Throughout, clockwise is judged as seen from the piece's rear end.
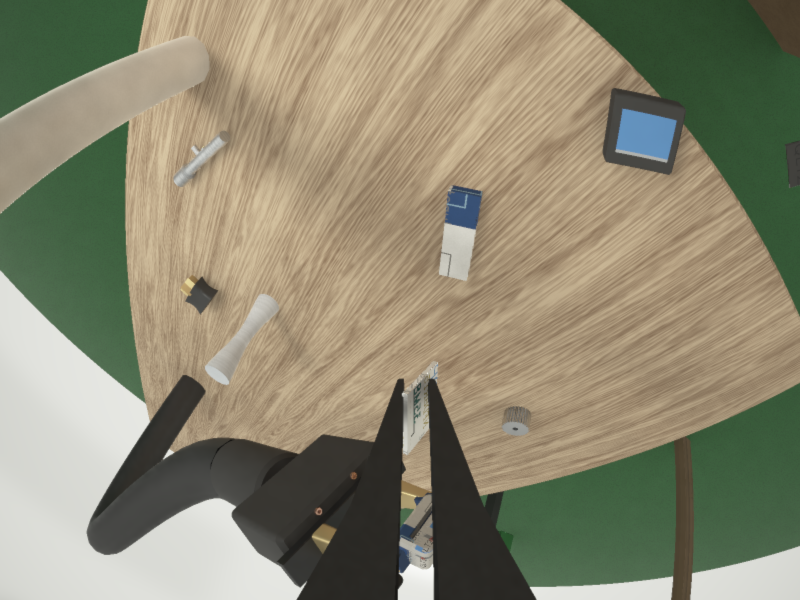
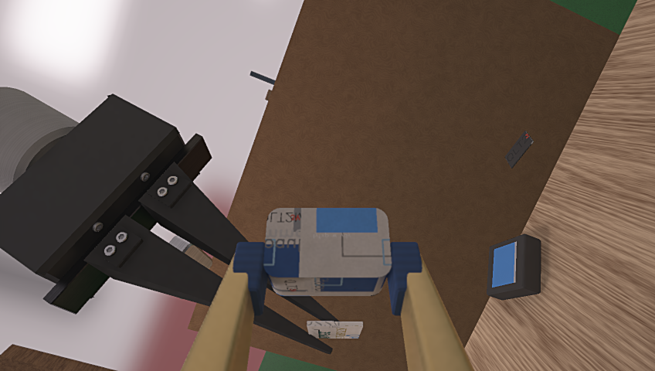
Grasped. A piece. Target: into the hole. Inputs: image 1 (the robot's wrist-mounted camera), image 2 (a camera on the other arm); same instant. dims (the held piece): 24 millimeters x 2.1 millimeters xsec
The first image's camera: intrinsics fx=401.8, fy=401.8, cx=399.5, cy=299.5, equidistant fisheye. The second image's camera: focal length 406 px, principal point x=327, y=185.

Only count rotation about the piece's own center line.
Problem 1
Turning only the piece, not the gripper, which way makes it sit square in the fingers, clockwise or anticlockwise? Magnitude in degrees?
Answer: anticlockwise, 30 degrees
